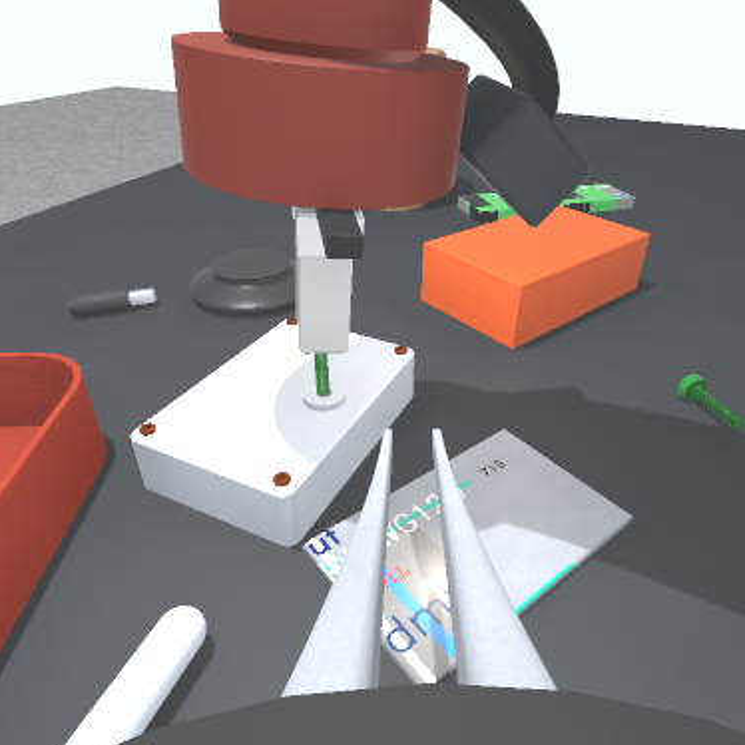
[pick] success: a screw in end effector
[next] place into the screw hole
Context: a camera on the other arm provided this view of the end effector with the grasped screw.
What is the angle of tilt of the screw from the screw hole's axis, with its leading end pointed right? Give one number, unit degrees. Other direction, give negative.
0
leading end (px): (323, 392)
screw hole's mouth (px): (324, 392)
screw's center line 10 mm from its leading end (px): (321, 370)
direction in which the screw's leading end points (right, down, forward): [-0.02, 0.86, 0.52]
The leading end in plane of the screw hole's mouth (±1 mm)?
yes
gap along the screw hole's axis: 0 mm
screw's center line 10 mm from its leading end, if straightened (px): (321, 370)
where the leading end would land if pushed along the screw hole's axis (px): (323, 393)
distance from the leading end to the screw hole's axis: 0 mm
